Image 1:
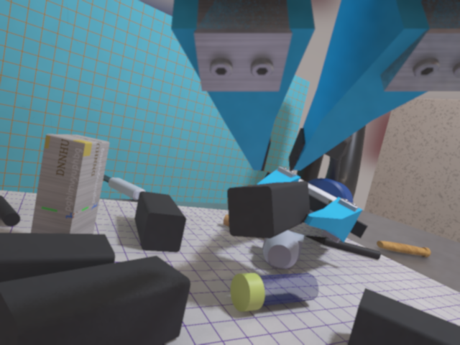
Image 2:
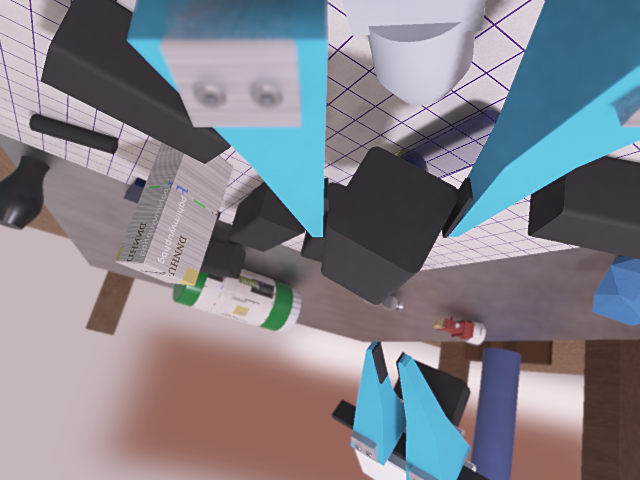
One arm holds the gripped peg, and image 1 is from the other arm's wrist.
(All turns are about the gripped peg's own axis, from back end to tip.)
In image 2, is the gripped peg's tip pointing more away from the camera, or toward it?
away
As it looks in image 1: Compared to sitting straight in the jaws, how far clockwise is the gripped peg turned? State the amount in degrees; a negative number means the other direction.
-30
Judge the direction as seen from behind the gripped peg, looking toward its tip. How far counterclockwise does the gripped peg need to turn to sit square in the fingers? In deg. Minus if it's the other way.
+30
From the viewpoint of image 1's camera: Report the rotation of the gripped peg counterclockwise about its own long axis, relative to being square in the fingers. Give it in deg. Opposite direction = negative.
+30
